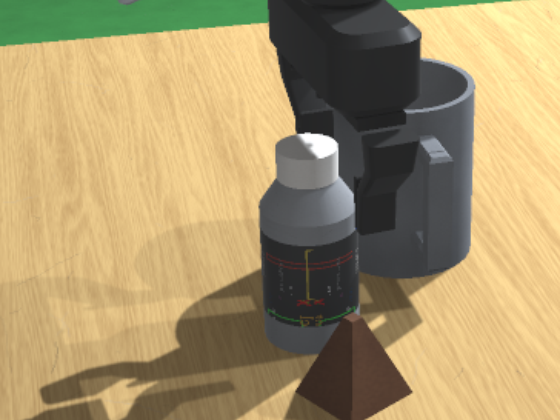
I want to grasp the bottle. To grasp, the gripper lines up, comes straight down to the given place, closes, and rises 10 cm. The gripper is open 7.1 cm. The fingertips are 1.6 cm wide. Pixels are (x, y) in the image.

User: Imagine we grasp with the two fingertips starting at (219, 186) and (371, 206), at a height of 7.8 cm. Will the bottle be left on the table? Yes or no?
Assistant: Yes
